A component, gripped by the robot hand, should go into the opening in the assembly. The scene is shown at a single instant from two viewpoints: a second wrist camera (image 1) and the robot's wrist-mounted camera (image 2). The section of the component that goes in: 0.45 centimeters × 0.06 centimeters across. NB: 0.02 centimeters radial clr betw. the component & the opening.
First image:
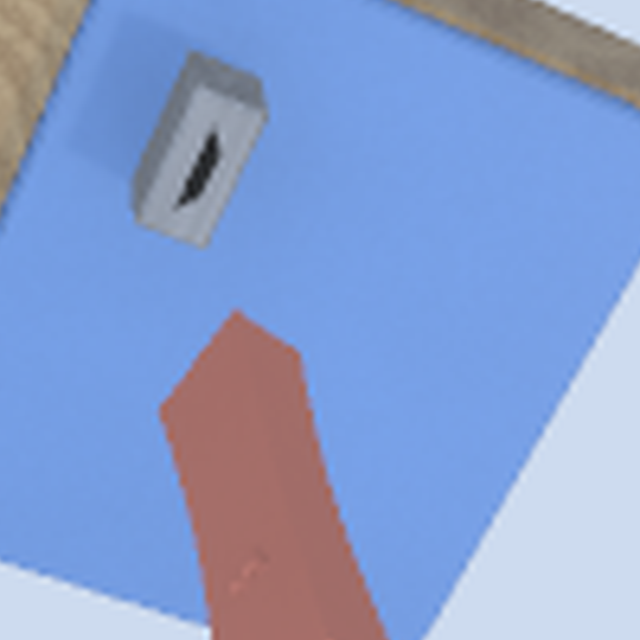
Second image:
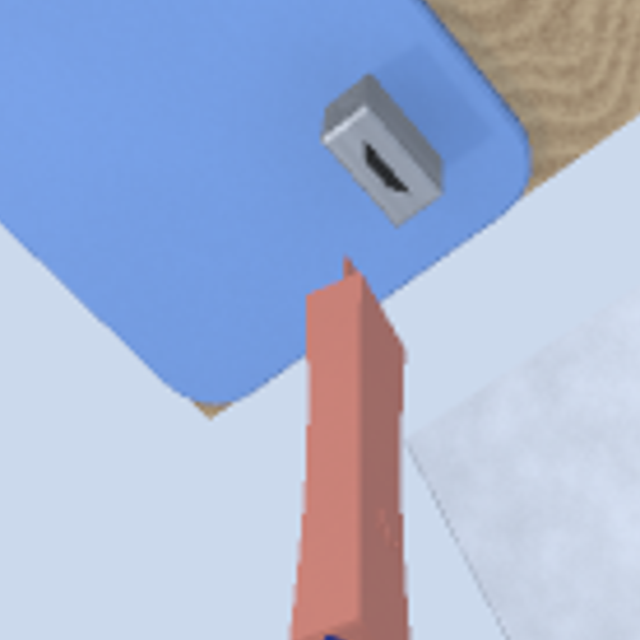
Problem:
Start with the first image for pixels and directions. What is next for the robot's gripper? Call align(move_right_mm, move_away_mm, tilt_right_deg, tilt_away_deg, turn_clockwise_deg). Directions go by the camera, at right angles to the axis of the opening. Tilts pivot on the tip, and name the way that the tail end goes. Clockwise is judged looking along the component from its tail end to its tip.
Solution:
align(0.8, -1.4, -2, 3, -13)
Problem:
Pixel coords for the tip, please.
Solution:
(217, 338)
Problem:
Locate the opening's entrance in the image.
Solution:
(201, 172)
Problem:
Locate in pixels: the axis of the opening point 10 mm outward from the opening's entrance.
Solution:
(214, 239)
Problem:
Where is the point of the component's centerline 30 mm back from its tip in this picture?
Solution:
(286, 604)
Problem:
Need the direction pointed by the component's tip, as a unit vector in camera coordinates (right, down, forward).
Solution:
[-0.16, -0.49, 0.86]
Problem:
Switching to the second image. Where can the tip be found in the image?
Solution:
(356, 277)
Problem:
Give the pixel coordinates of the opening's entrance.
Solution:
(381, 170)
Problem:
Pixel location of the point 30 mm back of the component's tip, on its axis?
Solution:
(354, 551)
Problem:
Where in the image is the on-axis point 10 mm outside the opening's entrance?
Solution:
(377, 228)
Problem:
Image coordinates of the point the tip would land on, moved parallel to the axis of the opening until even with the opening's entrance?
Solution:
(368, 156)
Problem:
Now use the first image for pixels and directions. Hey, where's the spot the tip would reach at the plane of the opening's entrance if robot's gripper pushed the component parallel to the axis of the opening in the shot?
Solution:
(193, 195)
